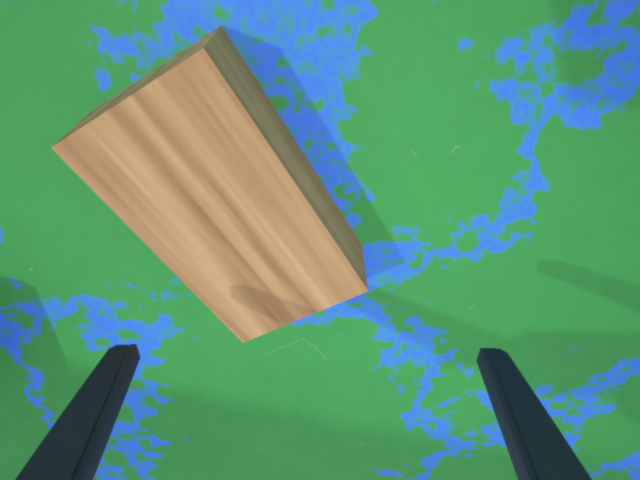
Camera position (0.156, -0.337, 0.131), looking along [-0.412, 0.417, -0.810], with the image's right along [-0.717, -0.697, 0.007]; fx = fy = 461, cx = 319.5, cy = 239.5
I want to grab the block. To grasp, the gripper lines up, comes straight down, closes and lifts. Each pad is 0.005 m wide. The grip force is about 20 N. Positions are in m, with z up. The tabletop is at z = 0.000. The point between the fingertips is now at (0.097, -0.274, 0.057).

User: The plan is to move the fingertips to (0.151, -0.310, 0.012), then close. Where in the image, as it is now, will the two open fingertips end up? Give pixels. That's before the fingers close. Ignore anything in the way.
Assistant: (82, 23) and (422, 31)

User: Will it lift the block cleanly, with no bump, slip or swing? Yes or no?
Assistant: No
